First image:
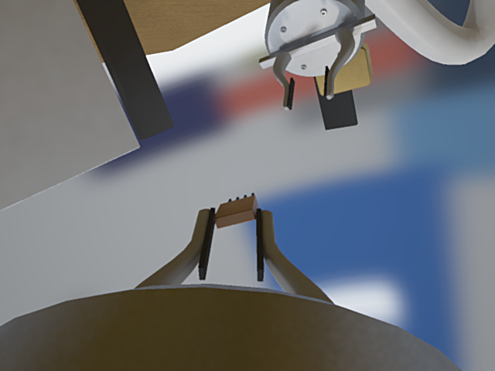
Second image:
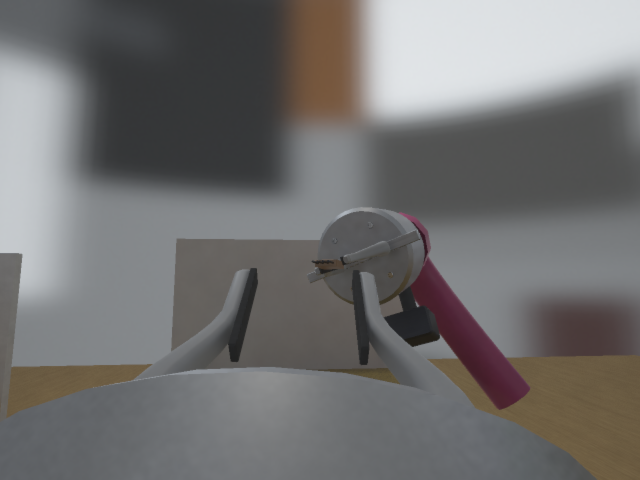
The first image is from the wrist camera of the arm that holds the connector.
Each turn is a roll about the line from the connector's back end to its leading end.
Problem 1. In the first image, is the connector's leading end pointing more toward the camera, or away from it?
away

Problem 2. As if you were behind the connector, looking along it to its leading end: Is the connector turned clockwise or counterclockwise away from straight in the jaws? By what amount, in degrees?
counterclockwise, 19°

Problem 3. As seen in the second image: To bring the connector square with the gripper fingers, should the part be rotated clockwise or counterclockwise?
counterclockwise
